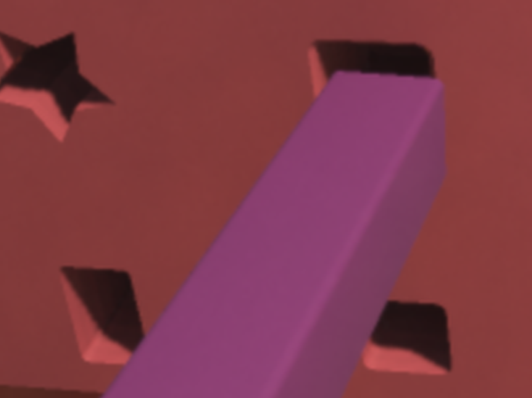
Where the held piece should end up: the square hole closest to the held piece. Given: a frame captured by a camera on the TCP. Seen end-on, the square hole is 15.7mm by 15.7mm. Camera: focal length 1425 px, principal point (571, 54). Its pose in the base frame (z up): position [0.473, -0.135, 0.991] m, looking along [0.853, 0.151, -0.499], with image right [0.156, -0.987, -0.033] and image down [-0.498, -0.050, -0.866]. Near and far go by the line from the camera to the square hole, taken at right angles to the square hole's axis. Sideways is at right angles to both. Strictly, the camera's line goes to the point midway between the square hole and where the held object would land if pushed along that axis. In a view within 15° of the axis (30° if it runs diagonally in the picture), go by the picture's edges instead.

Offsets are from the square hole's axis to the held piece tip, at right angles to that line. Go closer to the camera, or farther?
Farther.
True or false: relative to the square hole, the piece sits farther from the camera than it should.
False
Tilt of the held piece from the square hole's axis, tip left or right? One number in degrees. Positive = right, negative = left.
3
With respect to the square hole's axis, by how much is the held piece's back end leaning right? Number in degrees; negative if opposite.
-3
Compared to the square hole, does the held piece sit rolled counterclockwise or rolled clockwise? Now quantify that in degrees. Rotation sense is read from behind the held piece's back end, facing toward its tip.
clockwise, 2°
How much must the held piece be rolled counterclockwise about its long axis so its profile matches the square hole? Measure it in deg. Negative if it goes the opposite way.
2
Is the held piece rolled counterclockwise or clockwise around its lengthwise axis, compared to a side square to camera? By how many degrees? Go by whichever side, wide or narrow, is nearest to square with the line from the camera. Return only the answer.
counterclockwise, 29°
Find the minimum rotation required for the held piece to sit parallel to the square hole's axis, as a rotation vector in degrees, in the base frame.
[0, -6, 0]
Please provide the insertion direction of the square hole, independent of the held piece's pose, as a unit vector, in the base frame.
[1.00, 0.02, 0.00]
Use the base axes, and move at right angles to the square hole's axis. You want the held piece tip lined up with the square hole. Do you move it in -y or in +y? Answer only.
+y
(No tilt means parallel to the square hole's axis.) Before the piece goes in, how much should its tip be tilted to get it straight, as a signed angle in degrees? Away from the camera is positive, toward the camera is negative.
-6°
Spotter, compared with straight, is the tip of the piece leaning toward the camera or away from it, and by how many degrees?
Away from the camera, 6°
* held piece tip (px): (389, 126)
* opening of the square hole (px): (375, 96)
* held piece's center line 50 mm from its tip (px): (260, 348)
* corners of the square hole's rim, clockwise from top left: (313, 44), (426, 48), (436, 146), (327, 141)
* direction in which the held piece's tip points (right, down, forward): [0.14, -0.40, 0.91]
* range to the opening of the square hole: 19.8 cm
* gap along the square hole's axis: 7.5 mm
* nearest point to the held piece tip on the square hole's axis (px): (361, 125)
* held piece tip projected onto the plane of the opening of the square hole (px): (402, 97)
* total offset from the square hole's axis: 3.8 mm
